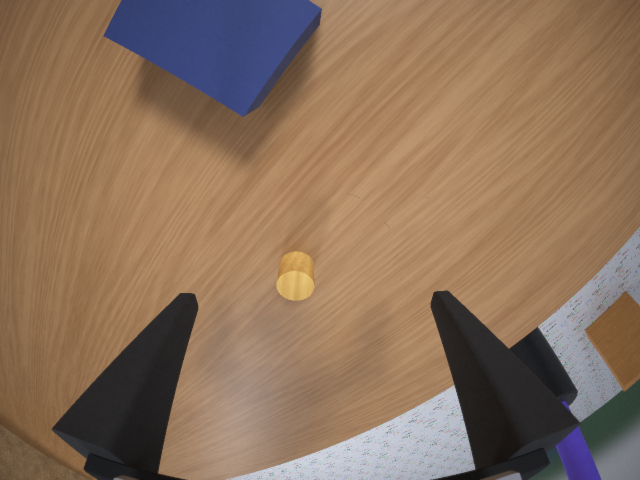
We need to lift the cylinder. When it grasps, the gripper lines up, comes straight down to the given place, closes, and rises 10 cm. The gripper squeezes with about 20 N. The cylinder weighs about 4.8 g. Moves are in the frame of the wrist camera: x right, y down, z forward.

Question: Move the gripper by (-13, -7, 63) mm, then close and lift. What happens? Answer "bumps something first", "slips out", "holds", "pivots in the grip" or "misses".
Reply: holds

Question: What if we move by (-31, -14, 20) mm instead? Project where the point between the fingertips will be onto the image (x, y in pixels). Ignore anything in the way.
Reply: (248, 262)

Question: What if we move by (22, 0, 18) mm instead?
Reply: (362, 294)
